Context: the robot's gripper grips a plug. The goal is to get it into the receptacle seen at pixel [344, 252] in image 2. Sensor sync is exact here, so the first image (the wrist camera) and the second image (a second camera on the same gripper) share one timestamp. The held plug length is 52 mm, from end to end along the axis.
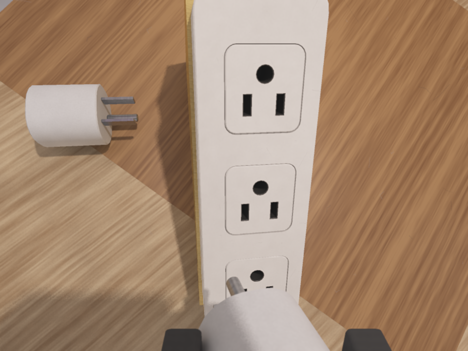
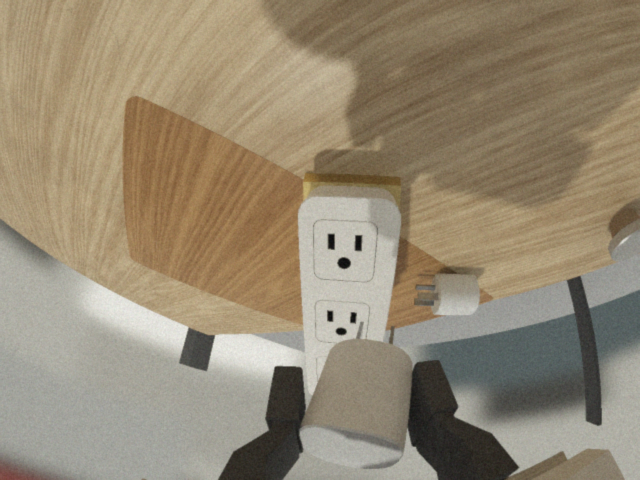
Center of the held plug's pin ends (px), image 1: (232, 295)
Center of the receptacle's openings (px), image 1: (256, 285)
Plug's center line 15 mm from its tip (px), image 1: (246, 328)
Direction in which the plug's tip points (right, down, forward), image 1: [-0.28, -0.33, 0.90]
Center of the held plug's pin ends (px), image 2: (375, 337)
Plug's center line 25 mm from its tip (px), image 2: (365, 384)
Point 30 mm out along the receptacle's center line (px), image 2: (338, 287)
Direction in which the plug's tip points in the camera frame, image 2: [0.28, -0.43, 0.86]
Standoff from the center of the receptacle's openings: 3.03 cm
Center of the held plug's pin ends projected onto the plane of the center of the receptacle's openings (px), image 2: (374, 296)
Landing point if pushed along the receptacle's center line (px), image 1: (221, 245)

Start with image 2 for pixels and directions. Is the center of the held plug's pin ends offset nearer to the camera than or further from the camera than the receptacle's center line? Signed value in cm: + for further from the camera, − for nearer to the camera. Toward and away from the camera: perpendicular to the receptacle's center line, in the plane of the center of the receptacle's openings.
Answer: 2.46

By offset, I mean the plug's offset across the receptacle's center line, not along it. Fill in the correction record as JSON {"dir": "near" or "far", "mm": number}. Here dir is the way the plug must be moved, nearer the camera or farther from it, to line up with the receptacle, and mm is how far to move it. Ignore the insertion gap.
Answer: {"dir": "near", "mm": 24.6}

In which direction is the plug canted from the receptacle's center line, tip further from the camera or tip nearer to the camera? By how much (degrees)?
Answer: 1° nearer

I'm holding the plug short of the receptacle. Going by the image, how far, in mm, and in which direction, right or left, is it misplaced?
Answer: 15.8 mm, right

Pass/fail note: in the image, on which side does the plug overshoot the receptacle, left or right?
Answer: Right

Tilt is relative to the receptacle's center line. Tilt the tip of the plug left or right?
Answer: Left

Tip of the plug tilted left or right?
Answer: Right
